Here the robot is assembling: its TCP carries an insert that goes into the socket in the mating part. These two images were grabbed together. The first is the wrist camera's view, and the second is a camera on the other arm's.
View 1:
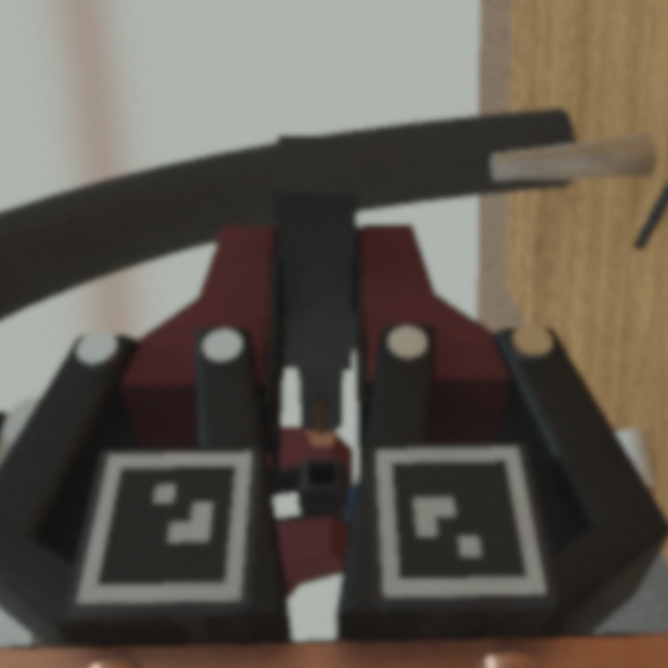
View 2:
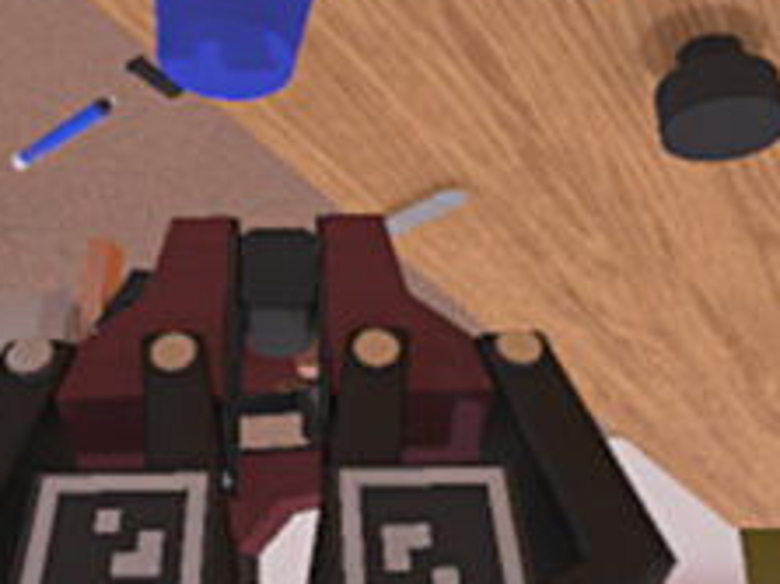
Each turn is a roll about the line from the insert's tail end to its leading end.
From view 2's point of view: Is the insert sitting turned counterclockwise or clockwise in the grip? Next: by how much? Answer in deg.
Counterclockwise, 2°
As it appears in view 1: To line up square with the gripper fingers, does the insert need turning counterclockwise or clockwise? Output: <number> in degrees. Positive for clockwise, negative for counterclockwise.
-2
